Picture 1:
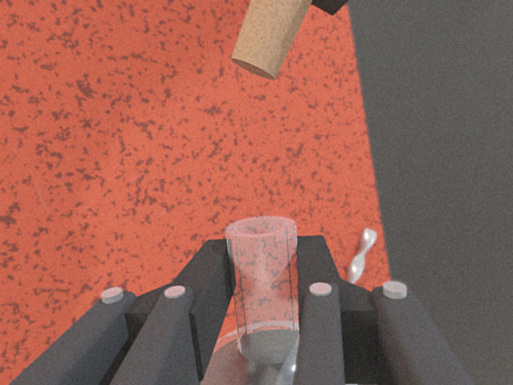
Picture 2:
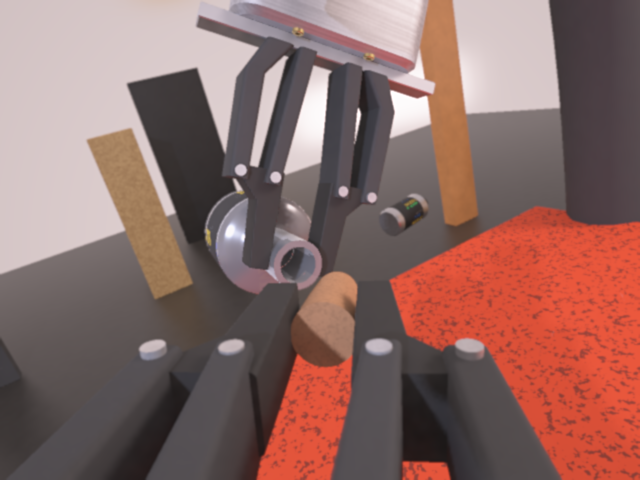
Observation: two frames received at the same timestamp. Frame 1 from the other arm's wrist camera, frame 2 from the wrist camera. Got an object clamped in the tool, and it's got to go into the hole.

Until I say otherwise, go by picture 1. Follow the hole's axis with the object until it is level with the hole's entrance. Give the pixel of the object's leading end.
(266, 225)
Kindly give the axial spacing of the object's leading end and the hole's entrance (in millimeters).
46.8
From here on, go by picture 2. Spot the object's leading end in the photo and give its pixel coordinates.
(337, 292)
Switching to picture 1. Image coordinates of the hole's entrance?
(260, 225)
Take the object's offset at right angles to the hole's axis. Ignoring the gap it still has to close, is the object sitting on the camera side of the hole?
Yes
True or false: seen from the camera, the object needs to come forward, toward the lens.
False
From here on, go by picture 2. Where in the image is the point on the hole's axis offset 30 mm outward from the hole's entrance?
(323, 282)
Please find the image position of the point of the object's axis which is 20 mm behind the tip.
(331, 310)
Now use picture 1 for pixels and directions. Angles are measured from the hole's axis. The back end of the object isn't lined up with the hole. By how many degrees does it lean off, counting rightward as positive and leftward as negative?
+28°
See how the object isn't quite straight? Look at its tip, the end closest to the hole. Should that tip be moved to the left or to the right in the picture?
Right
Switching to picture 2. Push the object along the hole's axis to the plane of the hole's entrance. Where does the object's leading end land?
(294, 263)
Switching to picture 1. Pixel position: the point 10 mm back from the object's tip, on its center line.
(267, 35)
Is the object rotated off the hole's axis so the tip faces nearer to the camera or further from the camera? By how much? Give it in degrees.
1° nearer
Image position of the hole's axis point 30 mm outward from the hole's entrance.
(251, 129)
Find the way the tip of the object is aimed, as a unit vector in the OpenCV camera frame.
[-0.39, 0.90, 0.16]
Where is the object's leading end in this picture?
(253, 69)
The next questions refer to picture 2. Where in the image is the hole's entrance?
(298, 265)
